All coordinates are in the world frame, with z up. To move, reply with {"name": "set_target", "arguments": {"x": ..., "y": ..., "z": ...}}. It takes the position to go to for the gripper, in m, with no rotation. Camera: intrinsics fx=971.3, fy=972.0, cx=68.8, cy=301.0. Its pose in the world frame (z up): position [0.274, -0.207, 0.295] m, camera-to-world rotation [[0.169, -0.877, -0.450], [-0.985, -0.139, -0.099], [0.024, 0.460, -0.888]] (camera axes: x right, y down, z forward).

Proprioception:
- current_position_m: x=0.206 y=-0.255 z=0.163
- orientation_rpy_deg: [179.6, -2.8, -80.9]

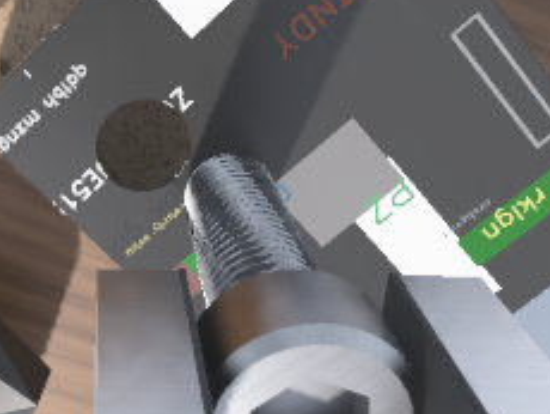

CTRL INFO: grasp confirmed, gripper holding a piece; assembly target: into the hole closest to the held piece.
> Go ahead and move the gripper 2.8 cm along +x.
{"name": "set_target", "arguments": {"x": 0.234, "y": -0.255, "z": 0.163}}
